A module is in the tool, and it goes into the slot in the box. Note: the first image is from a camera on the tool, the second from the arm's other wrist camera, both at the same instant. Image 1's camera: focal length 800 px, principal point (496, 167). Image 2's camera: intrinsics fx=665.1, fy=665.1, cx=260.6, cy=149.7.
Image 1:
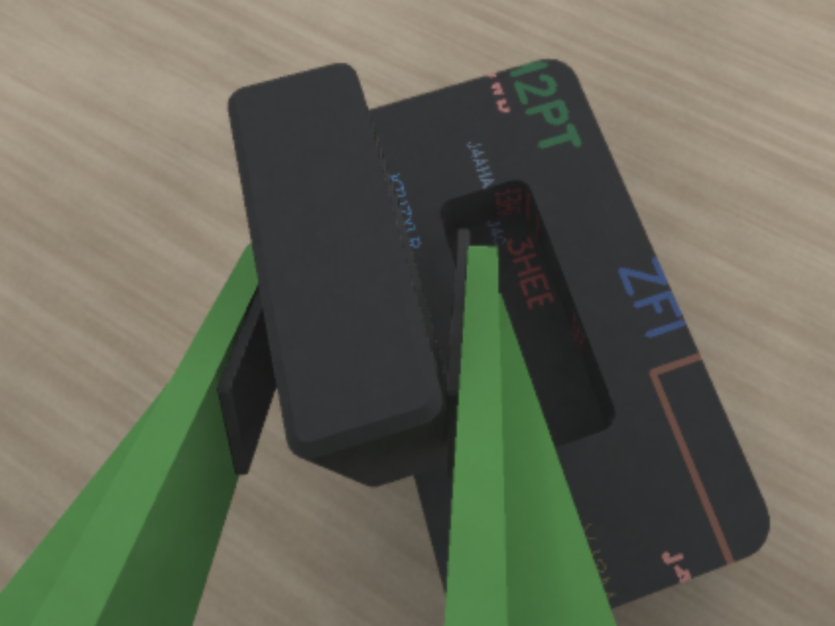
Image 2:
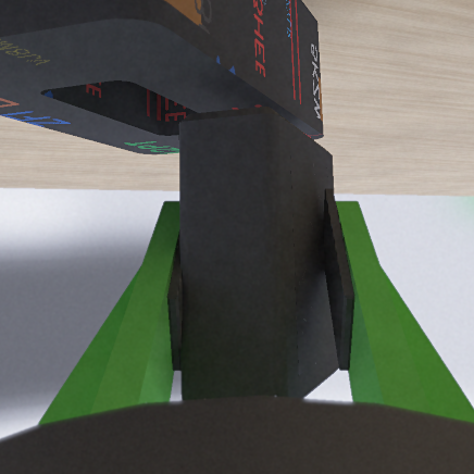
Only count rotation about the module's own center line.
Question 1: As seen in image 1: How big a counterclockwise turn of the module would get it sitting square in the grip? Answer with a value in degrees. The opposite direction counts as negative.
-17
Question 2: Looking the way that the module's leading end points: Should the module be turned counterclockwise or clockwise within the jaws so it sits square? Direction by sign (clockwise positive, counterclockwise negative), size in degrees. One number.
17
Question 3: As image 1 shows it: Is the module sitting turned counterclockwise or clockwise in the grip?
counterclockwise
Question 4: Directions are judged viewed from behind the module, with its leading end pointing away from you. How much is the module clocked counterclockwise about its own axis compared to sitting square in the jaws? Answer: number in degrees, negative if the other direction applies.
17
